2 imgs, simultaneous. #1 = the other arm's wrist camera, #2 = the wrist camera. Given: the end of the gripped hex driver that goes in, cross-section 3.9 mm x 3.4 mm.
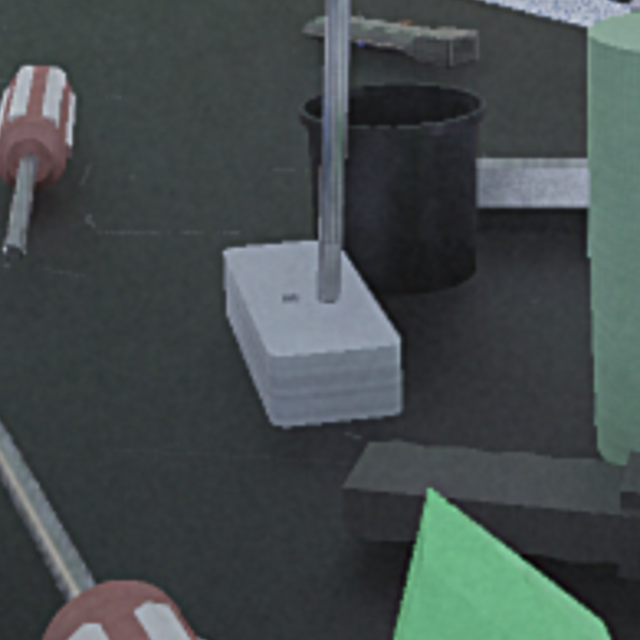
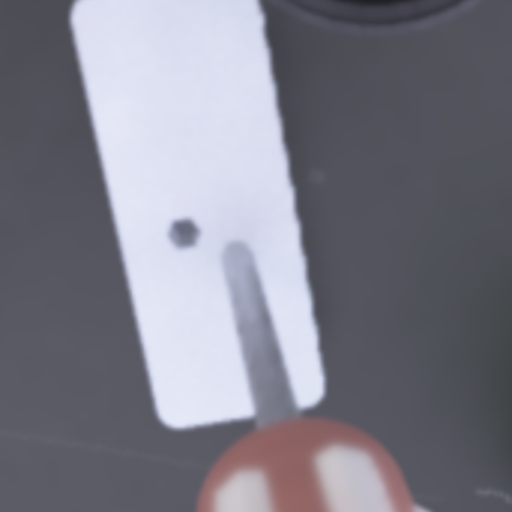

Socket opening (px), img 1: (290, 298)
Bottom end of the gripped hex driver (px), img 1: (328, 300)
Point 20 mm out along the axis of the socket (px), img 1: (286, 181)
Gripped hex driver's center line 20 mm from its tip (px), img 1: (332, 179)
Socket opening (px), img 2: (184, 233)
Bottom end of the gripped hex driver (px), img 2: (236, 254)
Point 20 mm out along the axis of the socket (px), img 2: (179, 301)
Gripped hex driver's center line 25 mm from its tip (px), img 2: (254, 325)
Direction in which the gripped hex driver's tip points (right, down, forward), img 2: [-0.11, -0.30, 0.95]
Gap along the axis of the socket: 0.3 mm
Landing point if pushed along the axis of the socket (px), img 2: (236, 253)
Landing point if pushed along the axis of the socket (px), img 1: (328, 302)
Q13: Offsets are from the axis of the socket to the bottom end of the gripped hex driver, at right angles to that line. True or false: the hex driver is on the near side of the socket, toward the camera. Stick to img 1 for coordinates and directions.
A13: True
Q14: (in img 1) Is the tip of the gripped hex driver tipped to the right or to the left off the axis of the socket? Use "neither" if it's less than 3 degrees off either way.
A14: Left
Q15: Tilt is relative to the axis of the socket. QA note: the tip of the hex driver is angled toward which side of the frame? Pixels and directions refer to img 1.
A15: Left
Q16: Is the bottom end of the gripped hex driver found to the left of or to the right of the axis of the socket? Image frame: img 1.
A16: Right
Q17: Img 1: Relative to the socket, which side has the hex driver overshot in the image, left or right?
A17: Right
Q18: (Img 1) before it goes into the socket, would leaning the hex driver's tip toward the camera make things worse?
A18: yes
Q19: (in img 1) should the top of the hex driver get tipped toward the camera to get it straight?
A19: yes
